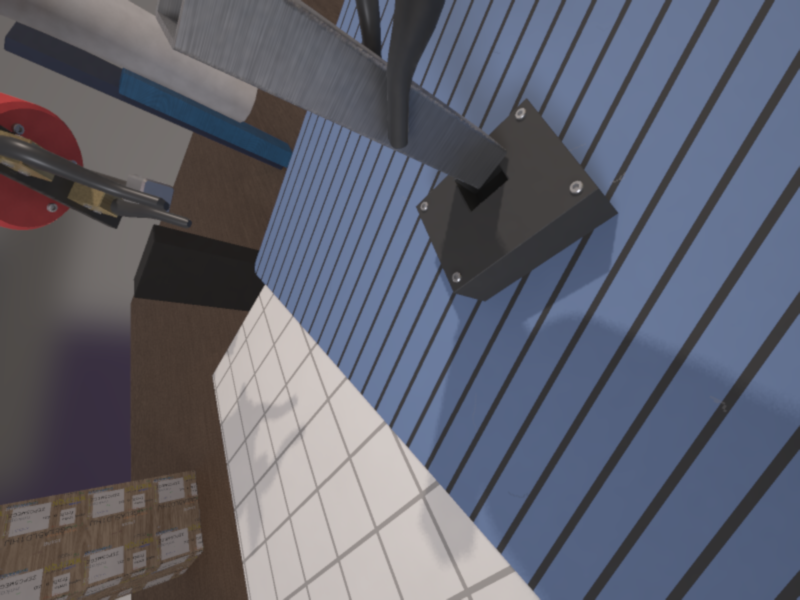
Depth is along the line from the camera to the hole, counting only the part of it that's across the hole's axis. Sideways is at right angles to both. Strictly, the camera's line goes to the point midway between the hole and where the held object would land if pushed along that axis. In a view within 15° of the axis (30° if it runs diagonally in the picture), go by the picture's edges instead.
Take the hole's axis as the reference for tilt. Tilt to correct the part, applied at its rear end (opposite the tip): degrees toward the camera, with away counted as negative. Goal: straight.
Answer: -8°
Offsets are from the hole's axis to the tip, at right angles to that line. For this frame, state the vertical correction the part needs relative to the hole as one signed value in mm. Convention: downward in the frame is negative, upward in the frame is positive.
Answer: -7.2 mm
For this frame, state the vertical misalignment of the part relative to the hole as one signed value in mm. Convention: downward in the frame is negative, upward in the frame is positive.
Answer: +7.2 mm
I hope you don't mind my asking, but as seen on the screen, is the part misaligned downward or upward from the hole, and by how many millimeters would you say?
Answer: Upward, 7.2 mm
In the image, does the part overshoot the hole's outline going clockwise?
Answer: No.
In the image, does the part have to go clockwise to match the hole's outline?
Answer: Yes.
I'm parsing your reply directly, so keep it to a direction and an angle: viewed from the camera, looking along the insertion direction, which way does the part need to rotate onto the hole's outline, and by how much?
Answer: clockwise 11°
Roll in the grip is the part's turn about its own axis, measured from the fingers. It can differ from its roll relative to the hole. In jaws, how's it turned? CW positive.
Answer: -11°
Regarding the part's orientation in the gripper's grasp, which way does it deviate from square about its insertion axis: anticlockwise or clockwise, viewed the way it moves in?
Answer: Anticlockwise
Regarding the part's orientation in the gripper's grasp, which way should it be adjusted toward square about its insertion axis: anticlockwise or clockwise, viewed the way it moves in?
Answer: Clockwise
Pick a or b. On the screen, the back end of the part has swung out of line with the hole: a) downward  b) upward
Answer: a
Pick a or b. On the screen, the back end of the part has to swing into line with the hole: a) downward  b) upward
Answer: b
